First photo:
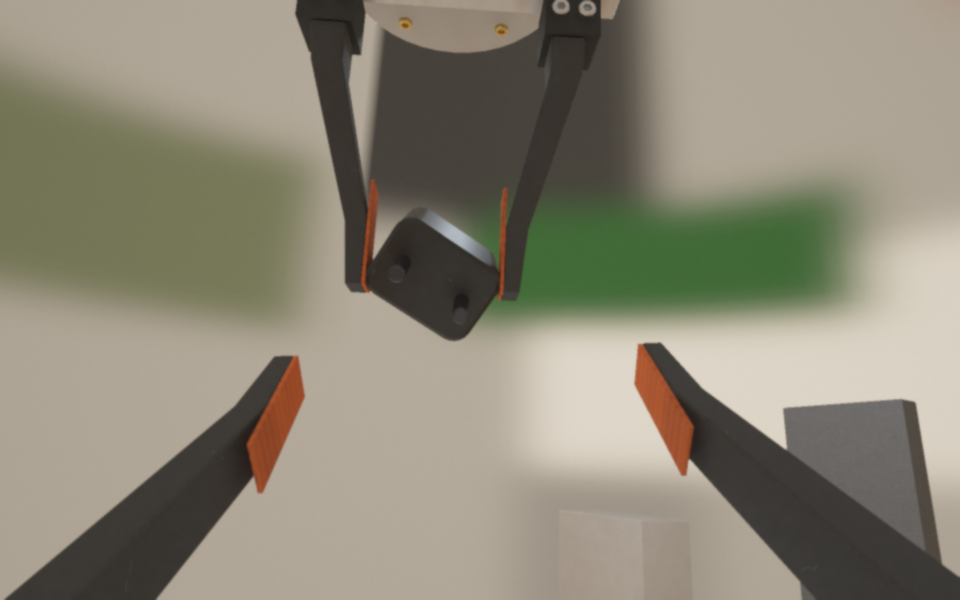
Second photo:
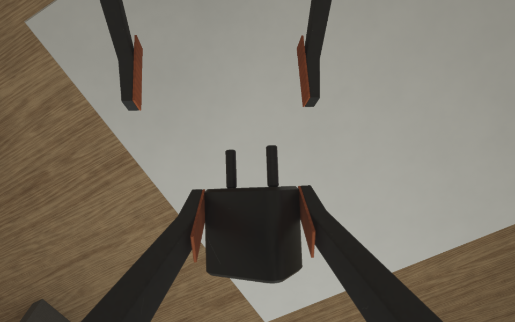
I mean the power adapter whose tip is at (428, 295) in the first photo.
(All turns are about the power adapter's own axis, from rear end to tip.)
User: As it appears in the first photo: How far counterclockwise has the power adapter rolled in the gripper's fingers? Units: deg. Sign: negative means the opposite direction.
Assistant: -31
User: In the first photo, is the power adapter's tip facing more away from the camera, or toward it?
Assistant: toward
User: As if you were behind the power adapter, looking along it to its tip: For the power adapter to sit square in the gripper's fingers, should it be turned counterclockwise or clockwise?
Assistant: clockwise
